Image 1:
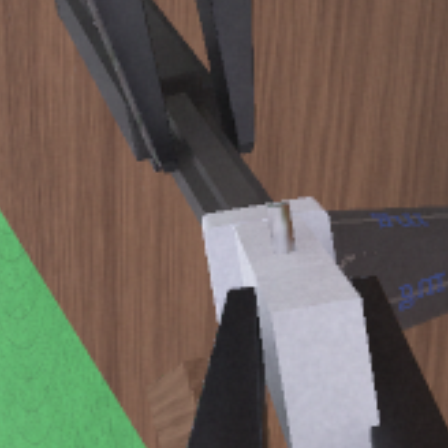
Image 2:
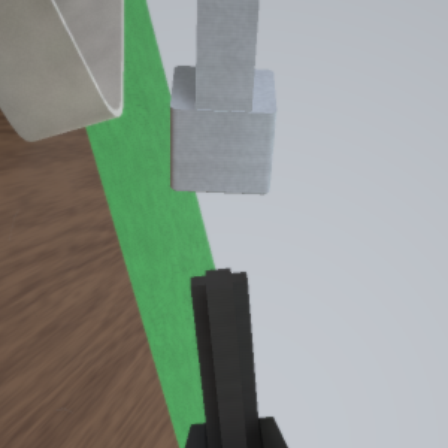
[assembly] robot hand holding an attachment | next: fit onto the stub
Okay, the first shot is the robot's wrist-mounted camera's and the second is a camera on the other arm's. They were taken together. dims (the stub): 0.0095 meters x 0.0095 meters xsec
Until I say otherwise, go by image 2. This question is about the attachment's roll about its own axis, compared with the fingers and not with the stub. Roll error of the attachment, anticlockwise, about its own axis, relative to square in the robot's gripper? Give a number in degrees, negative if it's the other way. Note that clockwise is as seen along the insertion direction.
3.6
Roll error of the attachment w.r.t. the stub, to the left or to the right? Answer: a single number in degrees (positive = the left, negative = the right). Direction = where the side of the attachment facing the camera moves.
2.8
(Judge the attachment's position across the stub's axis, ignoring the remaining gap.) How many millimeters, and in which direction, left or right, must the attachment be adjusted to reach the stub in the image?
2 mm, left
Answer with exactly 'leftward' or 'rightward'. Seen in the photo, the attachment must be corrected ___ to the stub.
leftward
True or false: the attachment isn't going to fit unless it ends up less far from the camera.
False
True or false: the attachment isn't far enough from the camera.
True
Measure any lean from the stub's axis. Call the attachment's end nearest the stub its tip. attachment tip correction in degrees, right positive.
6.8
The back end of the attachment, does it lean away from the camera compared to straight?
No
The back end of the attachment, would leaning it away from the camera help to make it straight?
Yes
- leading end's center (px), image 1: (267, 262)
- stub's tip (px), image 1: (251, 236)
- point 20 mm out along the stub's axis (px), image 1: (289, 294)
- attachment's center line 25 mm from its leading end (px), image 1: (285, 299)
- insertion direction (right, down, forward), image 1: [-0.23, -0.41, 0.88]
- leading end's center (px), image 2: (220, 169)
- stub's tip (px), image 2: (218, 278)
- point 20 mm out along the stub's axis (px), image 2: (207, 155)
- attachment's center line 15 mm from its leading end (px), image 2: (224, 68)
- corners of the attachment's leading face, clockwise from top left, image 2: (174, 144), (266, 148), (269, 195), (169, 191)
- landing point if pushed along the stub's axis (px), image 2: (230, 287)
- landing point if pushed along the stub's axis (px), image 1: (233, 210)
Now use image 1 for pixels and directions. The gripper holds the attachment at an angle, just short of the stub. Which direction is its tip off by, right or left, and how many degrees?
Right, 9.1 degrees
